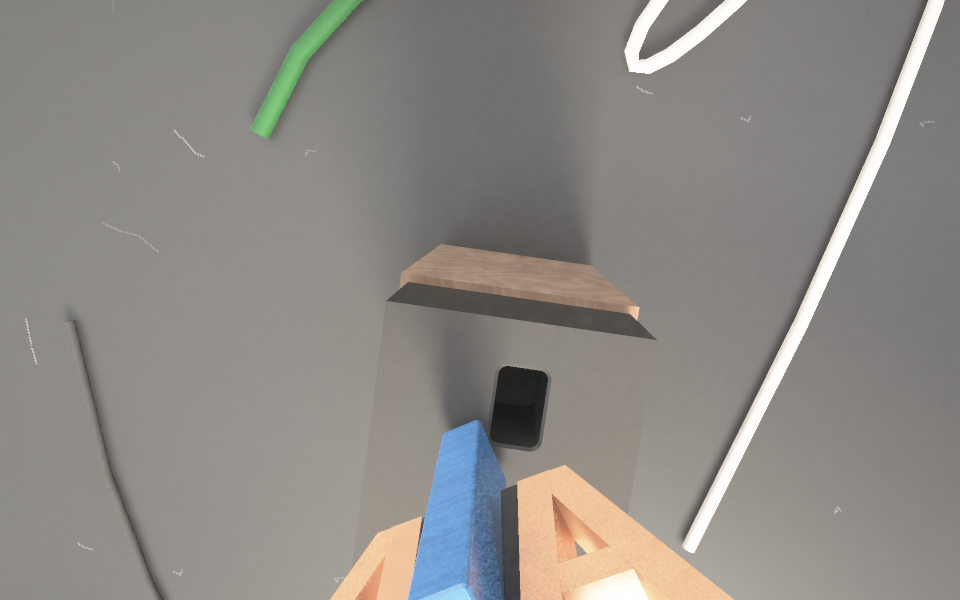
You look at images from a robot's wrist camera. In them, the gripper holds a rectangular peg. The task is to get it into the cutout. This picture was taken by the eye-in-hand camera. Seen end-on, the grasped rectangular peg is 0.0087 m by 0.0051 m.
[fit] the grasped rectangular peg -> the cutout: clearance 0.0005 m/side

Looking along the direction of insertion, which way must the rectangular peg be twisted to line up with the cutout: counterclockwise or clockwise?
clockwise

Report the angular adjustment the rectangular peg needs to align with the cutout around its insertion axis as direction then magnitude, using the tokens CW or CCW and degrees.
CW 31.1

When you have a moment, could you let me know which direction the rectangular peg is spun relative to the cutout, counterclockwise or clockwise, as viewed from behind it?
Counterclockwise

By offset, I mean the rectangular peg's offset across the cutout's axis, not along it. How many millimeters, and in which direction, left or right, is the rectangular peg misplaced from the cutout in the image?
5 mm, left

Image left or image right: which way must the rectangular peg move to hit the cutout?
Image right

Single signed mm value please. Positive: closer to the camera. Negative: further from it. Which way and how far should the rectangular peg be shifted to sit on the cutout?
6
